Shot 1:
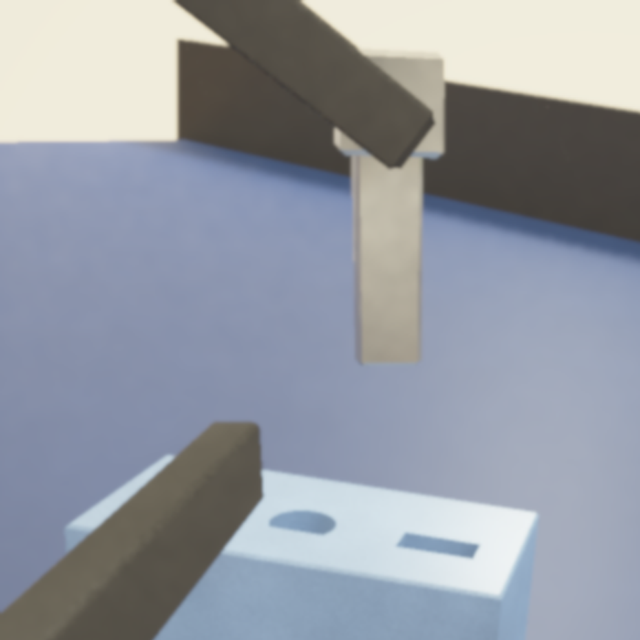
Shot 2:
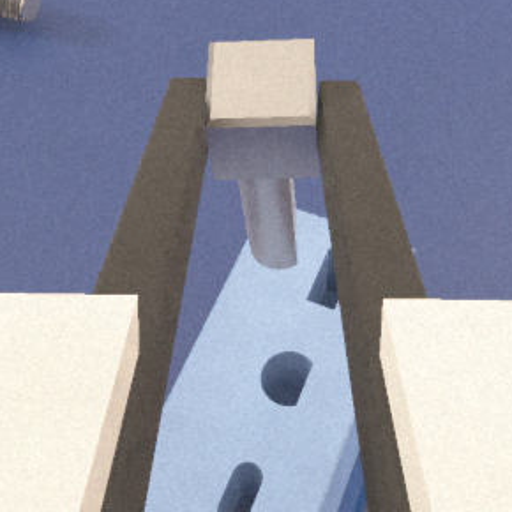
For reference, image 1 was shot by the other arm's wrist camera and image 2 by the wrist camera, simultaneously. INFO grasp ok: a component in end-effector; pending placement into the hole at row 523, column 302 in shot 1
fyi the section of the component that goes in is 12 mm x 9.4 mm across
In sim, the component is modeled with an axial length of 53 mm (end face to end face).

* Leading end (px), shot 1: (388, 362)
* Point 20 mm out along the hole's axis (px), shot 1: (306, 421)
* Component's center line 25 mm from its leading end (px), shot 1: (387, 222)
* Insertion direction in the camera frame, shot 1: [-0.11, 0.94, 0.33]
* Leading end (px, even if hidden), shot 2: (280, 243)
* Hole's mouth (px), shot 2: (289, 378)
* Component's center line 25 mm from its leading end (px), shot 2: (272, 176)
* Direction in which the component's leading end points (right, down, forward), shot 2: [0.05, 0.60, 0.80]
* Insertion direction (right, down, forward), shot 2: [0.01, 0.65, 0.76]
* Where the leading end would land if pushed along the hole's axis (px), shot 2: (281, 317)
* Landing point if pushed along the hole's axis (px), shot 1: (379, 519)
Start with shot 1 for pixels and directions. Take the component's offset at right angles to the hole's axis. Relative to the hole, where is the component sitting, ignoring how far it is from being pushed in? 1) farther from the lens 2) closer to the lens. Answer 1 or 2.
1
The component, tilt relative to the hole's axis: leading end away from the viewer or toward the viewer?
Toward
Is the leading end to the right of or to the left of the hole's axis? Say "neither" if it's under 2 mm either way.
Right
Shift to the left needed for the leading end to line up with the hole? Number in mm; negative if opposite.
13.9
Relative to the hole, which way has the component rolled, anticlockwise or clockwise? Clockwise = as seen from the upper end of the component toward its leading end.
Anticlockwise
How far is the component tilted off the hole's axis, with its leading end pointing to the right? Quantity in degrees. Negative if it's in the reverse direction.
3
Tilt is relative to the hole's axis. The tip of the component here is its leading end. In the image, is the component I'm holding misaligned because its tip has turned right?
Yes
